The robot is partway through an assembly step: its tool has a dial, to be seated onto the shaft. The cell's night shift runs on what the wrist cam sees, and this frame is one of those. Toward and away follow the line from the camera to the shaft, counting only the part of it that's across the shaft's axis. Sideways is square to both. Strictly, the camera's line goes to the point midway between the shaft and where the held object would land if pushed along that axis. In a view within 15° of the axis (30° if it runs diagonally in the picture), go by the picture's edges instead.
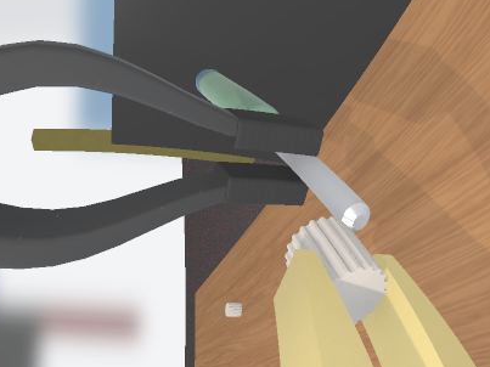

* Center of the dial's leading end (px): [319, 248]
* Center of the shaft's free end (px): [360, 222]
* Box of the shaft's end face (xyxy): [352, 214, 367, 230]

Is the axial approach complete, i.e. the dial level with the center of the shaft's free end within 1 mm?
Yes
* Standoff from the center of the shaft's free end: 0.2 mm
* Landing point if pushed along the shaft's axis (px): [318, 248]
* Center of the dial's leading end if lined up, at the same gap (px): [360, 222]
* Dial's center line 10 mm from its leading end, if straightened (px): [338, 278]
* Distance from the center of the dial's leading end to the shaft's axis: 11.5 mm
